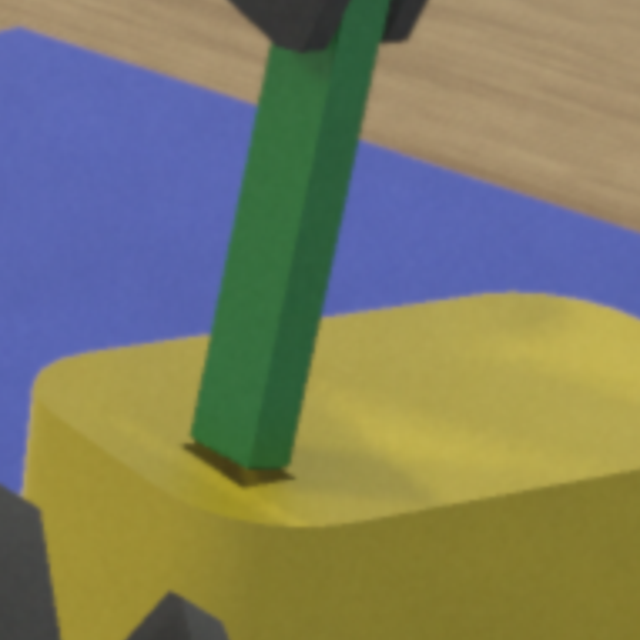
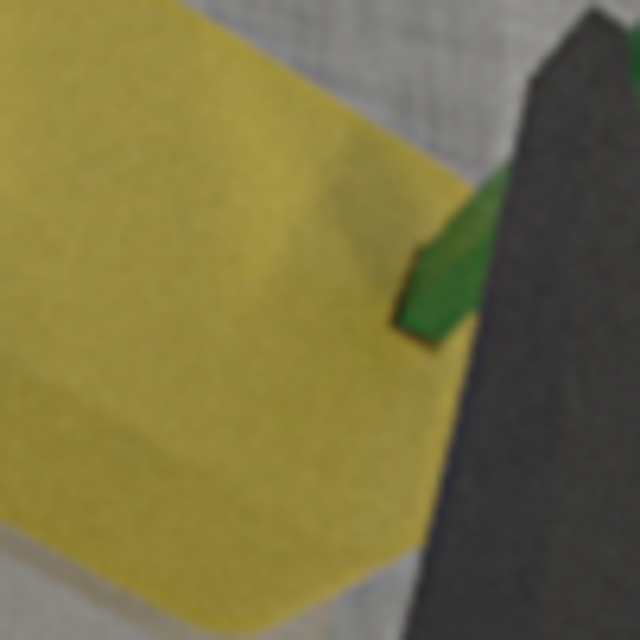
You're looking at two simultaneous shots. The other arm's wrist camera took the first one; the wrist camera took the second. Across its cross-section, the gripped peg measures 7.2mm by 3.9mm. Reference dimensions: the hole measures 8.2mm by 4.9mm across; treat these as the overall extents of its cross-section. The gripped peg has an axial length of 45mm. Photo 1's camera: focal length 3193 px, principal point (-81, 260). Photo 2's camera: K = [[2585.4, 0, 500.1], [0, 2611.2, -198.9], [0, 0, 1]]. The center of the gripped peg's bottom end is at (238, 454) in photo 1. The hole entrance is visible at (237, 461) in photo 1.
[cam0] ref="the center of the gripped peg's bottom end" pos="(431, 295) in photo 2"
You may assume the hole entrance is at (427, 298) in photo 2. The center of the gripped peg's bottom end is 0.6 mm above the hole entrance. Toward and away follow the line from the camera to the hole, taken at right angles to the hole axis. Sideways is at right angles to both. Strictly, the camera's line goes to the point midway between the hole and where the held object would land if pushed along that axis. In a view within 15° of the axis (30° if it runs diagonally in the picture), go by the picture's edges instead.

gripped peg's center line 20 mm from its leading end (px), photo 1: (293, 192)
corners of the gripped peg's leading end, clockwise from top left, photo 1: (188, 438), (229, 438), (289, 470), (247, 470)
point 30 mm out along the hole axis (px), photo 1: (286, 73)
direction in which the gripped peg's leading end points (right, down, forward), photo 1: [-0.18, 0.96, 0.22]
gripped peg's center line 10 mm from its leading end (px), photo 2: (479, 246)
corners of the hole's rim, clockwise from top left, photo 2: (416, 240), (466, 271), (438, 357), (387, 326)
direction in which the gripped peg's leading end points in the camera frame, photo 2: [-0.39, 0.51, 0.77]
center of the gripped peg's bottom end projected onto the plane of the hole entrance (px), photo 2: (427, 298)
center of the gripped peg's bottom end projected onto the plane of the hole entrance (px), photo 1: (237, 461)
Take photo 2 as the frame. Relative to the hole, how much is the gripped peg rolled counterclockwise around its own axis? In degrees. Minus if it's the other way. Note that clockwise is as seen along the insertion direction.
+1.2
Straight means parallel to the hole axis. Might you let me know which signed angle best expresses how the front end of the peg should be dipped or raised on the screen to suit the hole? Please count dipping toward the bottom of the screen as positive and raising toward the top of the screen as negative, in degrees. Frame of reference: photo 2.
-5.5°
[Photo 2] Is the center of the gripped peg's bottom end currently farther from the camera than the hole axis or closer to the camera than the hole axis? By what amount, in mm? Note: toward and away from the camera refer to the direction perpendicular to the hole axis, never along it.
0.0 mm
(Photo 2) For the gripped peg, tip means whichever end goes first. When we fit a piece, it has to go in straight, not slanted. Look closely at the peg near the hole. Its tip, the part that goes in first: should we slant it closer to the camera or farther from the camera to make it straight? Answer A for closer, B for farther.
A
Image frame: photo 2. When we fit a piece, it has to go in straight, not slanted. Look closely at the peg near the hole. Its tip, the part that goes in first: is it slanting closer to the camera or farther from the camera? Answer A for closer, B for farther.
B
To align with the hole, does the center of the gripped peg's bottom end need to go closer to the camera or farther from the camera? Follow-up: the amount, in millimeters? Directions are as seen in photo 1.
0.0 mm
